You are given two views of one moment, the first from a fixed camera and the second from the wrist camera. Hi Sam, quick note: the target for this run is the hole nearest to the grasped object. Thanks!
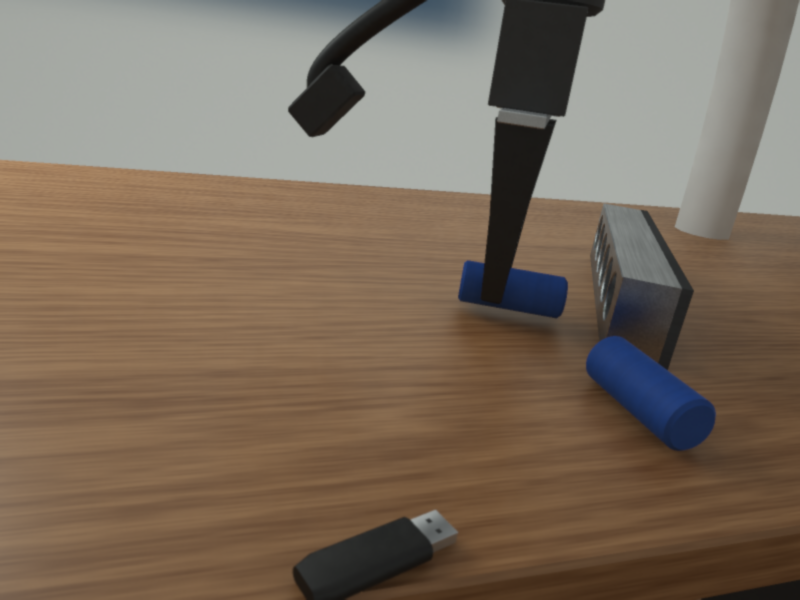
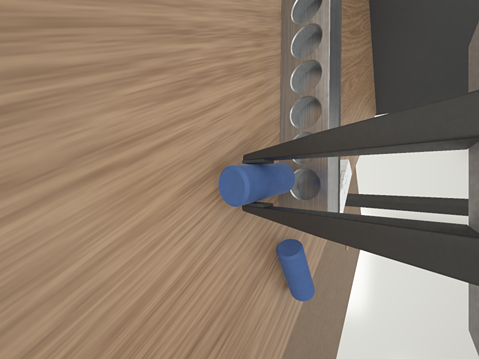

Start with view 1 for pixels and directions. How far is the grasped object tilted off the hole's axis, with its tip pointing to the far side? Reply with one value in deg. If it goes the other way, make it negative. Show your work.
If it were straight, the grasped object would be seen about 86° from end-on
It's seen about 80° from end-on
Its tail end leans 86 - 80 = 6° to the near side, so its tip points to the far side
=> 6
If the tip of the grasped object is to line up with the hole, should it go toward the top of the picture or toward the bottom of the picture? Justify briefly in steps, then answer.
Tip at x=563, y=298, hole at x=609, y=295
Gap along the axis ≈ 26.0 mm
Pushed straight in, it lands at x=605, y=307
Its miss has a component of 11.9 px toward the bottom of the picture
Scale that way ≈ 1.61 px/mm
Offset = 11.9 / 1.61 = 7.4 mm
=> Up
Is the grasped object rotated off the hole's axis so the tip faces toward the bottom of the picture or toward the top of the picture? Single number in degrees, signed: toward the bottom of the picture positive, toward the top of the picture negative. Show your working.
Tip at x=563, y=298
50 mm back along its center line: x=485, y=284
If it were straight, that would be at x=486, y=281
The difference has a component of 2.6 px toward the bottom of the picture
At about 1.55 px/mm, that's 2.6 / 1.55 = 1.7 mm
Its tail end leans asin(1.7 / 50) = 2° that way, so its tip points toward the top of the picture
=> -2
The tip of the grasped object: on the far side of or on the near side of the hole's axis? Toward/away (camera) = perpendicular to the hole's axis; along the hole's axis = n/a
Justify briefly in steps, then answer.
View 1: tip at x=563, y=298, hole at x=609, y=295
View 2: tip at x=281, y=177, hole at x=304, y=184
Let g be the gap along the axis, d the offset away from view 1's camera, and s the offset downward in view 1
s ≈ 7.4 mm
In view 1 it looks 26.8 mm out along the axis: 0.99 g + 0.13 d = 26.8
In view 2 it looks -5.8 mm across the axis (down is positive): -0.96 d + 0.29 s = -5.8
Solving: g = 26.0 mm, d = 8.3 mm
=> Far side
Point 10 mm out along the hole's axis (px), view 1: x=592, y=292
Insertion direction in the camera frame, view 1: [0.96, 0.21, -0.19]
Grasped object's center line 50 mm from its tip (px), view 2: x=246, y=183
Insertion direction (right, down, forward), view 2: [0.65, 0.02, 0.76]
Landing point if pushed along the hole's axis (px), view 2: x=294, y=178
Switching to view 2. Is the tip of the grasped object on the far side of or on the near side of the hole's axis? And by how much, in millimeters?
Far side, 9.7 mm
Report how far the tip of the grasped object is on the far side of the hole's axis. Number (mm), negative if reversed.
9.7
